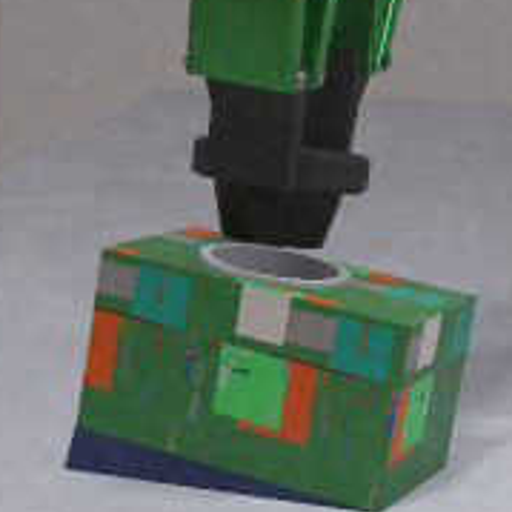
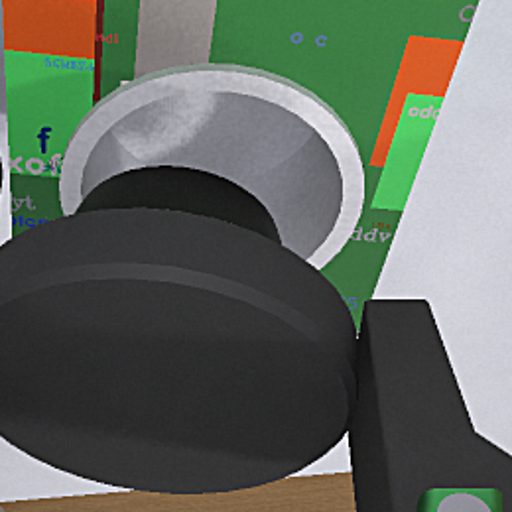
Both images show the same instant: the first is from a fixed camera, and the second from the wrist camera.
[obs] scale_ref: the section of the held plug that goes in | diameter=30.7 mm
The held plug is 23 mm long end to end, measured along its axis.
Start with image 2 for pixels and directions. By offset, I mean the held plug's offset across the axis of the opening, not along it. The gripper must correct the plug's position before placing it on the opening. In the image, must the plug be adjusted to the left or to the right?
To the right
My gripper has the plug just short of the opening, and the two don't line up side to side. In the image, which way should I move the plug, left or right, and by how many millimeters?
Right, 4 mm
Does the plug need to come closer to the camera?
Yes.
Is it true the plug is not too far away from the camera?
No
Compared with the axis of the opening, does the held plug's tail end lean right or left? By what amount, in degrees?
Left, 4.6°
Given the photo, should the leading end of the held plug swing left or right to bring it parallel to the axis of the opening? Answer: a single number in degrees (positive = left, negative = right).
4.6
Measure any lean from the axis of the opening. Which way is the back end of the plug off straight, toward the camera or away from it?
Away from the camera, by 4.3°.
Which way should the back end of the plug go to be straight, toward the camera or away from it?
Toward the camera, by 4.3°.
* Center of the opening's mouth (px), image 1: [275, 262]
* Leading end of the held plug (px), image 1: [272, 241]
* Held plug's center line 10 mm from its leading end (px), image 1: [277, 200]
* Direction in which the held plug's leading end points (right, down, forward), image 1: [-0.12, 0.99, 0.11]
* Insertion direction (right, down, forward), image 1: [-0.17, 0.96, 0.20]
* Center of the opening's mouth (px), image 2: [212, 200]
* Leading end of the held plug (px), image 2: [177, 241]
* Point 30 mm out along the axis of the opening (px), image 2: [211, 399]
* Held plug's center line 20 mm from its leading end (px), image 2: [156, 378]
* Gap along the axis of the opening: 4 mm
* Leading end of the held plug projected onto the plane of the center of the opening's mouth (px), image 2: [177, 217]
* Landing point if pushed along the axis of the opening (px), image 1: [269, 257]
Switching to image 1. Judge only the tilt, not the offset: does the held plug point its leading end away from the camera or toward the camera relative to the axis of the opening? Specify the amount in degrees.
Toward, 5.7°
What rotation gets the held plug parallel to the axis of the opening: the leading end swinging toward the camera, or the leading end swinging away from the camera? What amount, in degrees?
Away, 5.7°
